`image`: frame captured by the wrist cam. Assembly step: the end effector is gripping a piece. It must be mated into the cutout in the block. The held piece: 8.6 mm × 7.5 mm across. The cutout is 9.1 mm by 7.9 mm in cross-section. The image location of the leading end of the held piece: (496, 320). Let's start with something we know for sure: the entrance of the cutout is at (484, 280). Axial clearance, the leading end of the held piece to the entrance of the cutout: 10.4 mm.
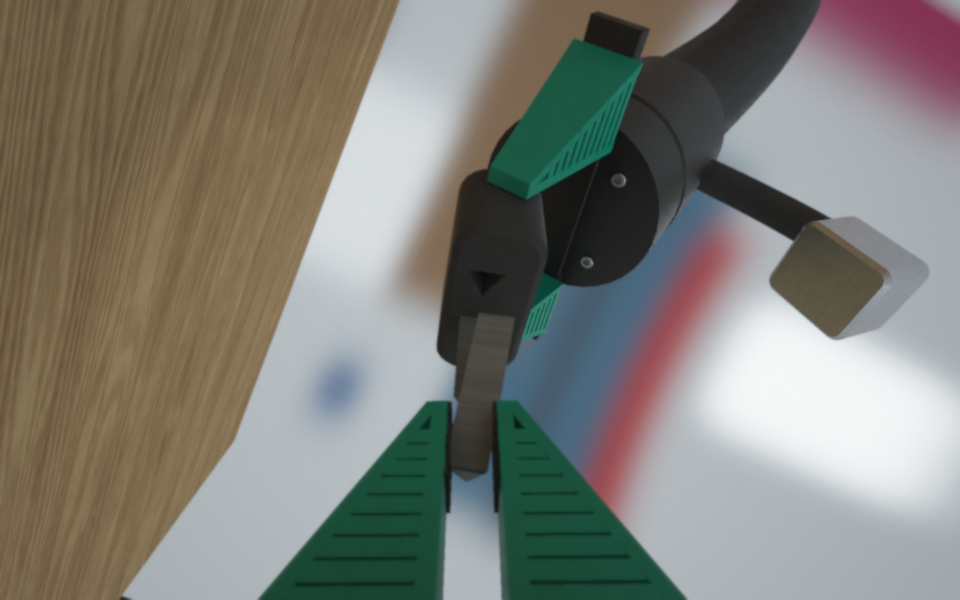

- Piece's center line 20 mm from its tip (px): (482, 393)
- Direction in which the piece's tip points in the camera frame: [0.18, -0.77, 0.61]
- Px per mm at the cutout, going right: 4.0
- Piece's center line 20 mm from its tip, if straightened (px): (496, 385)
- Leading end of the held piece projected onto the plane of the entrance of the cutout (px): (497, 292)
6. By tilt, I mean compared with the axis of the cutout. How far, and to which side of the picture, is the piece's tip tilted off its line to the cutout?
9° to the right
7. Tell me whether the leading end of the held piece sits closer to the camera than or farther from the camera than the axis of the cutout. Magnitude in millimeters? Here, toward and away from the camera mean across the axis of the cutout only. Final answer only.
3.6 mm farther
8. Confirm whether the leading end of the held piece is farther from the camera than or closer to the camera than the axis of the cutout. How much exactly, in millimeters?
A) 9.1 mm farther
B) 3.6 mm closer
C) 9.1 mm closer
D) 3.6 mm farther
D
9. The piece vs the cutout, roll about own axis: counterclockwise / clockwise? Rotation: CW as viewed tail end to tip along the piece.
Counterclockwise
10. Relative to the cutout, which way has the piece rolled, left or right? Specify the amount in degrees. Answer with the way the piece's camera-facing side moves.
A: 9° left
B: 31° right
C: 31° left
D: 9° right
A
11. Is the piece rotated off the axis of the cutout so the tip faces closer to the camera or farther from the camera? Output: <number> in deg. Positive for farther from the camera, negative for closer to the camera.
-10
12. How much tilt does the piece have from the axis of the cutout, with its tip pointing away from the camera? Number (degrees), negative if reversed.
-10
